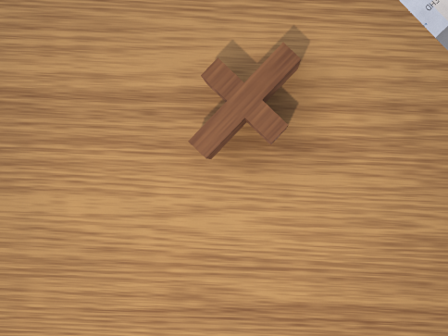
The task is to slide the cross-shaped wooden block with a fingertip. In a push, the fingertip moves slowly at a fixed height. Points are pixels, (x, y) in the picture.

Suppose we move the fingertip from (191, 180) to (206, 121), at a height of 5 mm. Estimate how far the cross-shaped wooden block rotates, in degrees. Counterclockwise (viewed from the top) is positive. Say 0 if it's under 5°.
-19
